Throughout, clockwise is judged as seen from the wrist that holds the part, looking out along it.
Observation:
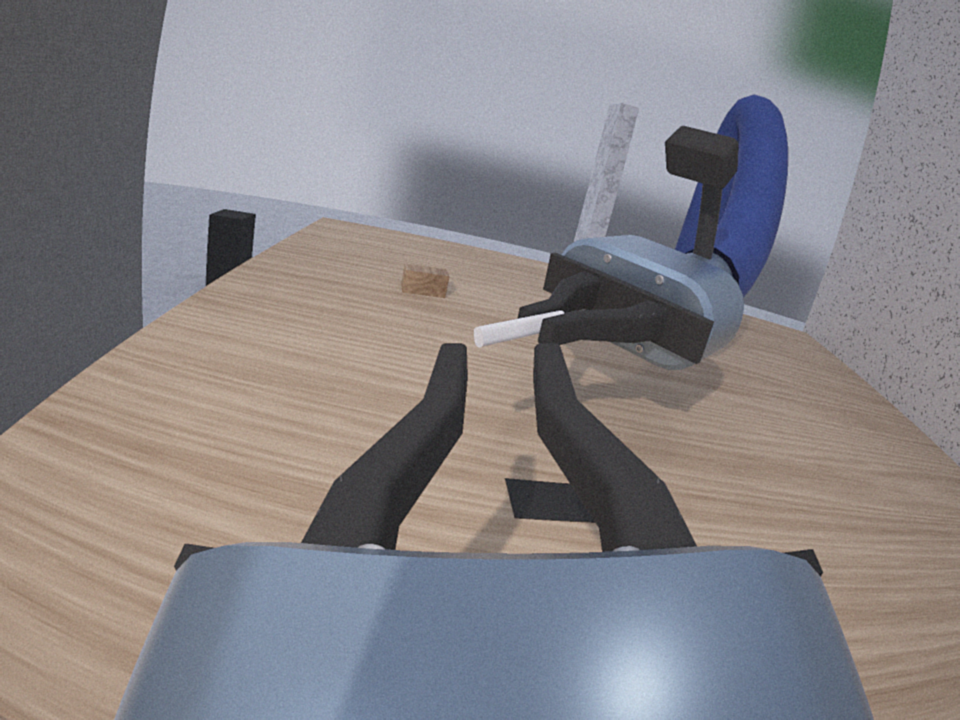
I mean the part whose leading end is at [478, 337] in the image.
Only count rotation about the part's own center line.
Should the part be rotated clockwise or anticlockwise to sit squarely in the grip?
anticlockwise

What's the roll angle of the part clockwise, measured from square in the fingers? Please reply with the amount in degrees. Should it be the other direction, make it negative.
24

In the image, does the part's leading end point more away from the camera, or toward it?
toward
